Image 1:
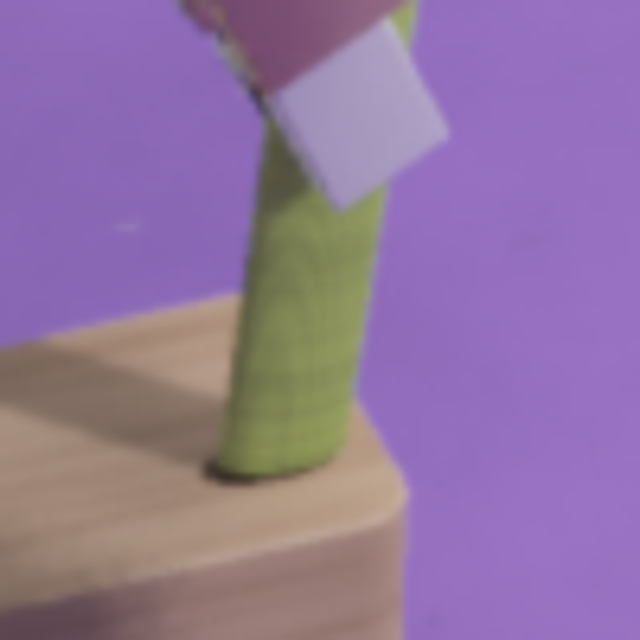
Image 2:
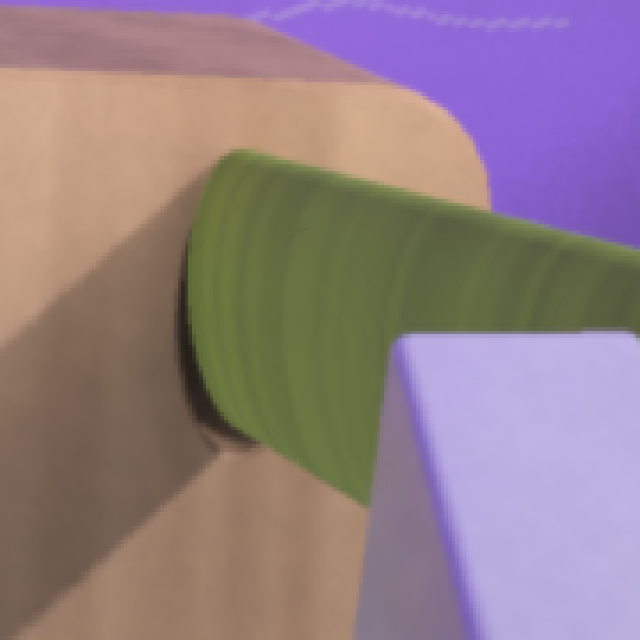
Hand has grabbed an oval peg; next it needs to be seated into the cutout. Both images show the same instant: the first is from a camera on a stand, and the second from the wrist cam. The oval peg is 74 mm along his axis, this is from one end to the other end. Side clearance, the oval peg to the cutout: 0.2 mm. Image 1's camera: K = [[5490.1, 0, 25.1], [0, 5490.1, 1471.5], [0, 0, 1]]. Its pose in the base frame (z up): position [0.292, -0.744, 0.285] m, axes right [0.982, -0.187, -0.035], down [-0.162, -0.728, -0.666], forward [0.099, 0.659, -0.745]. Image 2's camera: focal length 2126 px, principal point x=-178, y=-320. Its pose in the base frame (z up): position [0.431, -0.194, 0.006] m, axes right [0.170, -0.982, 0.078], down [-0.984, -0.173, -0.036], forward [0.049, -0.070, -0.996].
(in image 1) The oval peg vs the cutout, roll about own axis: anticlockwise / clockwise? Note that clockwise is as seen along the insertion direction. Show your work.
Across its tip, its midline runs from x=219, y=462 to x=344, y=438
Matched to the cutout, that would run from x=218, y=459 to x=345, y=440
So it's rolled about 3° anticlockwise
So: Anticlockwise
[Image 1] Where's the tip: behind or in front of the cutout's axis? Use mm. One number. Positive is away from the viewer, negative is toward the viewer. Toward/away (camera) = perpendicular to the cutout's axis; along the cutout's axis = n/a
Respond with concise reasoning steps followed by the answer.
Image 1: tip at x=282, y=450, cutout at x=268, y=460
Image 2: tip at x=247, y=289, cutout at x=243, y=313
Let g be the gap along the axis, d the offset away from image 1's camera, and s the offset to the right in image 1
s ≈ 1.6 mm
In image 1 it looks 1.1 mm out along the axis: 0.79 g + 0.61 d = 1.1
In image 2 it looks -0.8 mm out along the axis: 0.36 g - 0.87 d - 0.34 s = -0.8
Solving: g = 0.9 mm, d = 0.7 mm
So: 0.7
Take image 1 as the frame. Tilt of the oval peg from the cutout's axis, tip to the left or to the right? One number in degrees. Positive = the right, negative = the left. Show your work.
Tip at x=282, y=450
30 mm back along its center line: x=312, y=247
If it were straight, that would be at x=282, y=238
The difference has a component of 30.2 px to the right
At about 8.78 px/mm, that's 30.2 / 8.78 = 3.4 mm
Its rear end leans asin(3.4 / 30) = 7° that way, so its tip points to the left
So: -7
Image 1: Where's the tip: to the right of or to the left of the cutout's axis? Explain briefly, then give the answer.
Tip at x=282, y=450, cutout at x=268, y=460
Gap along the axis ≈ 0.9 mm
Pushed straight in, it lands at x=282, y=456
Its miss has a component of 13.1 px to the right
Scale that way ≈ 8.46 px/mm
Offset = 13.1 / 8.46 = 1.5 mm
So: Right
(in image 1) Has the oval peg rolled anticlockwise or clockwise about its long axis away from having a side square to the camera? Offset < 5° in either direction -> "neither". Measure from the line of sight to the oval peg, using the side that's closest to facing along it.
Anticlockwise
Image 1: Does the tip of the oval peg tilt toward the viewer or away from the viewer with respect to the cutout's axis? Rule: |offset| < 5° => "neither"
neither
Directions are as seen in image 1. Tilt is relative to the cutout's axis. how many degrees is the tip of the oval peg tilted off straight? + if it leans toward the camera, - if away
-3°
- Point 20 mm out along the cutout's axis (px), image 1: x=268, y=321
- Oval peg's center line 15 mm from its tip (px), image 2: x=349, y=334
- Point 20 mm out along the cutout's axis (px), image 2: x=352, y=417
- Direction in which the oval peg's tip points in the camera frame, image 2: [-0.16, 0.12, 0.98]
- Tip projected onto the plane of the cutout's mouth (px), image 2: x=242, y=285
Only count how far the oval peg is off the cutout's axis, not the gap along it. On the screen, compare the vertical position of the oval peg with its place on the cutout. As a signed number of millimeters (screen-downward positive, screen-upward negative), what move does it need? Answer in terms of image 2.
+1.7 mm
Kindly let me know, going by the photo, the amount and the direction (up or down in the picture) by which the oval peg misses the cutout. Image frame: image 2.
Up, 1.7 mm
